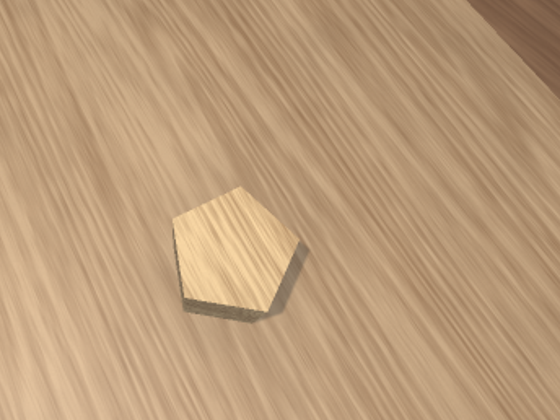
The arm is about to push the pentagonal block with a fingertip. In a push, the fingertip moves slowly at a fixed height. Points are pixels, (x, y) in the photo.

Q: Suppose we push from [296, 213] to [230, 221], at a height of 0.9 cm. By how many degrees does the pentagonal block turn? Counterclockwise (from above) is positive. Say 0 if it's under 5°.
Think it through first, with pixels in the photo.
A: In the photo, it goes mostly left.
The center of mass is at [227, 260]. Projected to the push's height, it's at [226, 265].
The push's line passes above the center of mass.
Pushing left, above the center of mass, turns it counterclockwise.
Answer: 38
